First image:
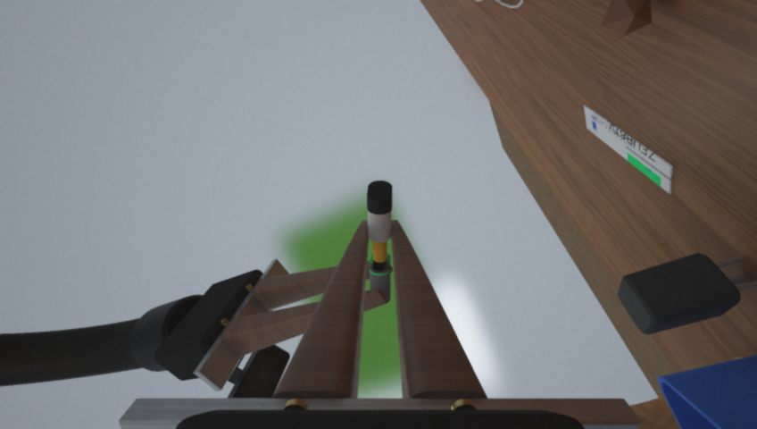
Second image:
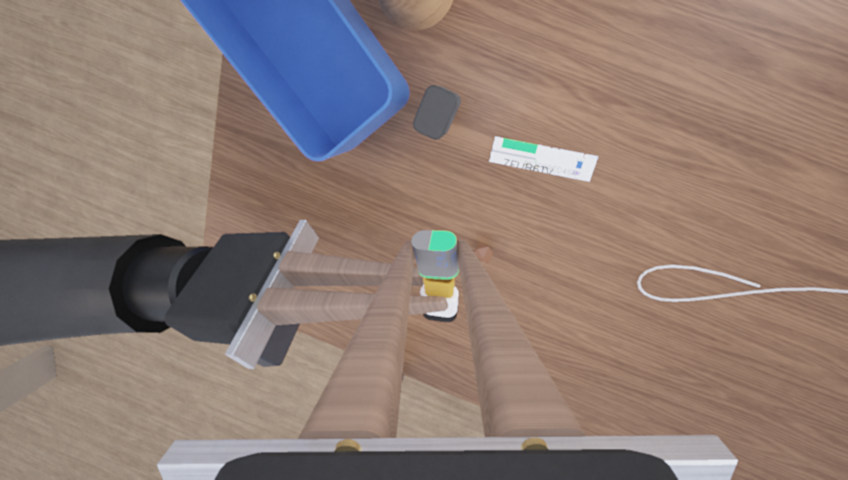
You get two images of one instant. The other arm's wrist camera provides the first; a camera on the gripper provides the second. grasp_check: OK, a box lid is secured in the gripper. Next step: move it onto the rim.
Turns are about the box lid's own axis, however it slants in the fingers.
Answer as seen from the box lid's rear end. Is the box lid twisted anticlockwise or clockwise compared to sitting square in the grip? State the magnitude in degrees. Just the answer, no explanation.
9.8° clockwise

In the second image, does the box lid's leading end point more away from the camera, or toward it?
Away

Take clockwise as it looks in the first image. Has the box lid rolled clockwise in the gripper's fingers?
No

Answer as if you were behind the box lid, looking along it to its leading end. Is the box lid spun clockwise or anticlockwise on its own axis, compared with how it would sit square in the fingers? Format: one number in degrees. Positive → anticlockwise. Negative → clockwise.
-9.8
